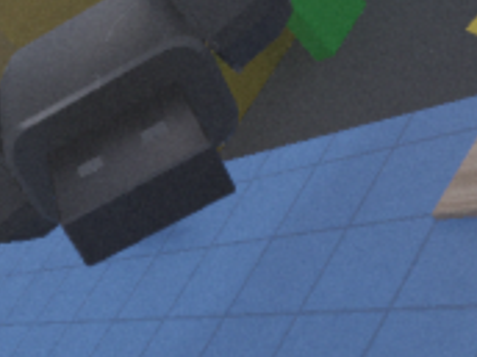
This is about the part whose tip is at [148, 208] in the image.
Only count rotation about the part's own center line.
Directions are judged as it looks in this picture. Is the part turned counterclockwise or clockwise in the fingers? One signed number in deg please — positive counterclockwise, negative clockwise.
-14
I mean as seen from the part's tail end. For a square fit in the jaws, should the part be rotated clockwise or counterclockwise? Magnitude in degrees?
clockwise, 14°
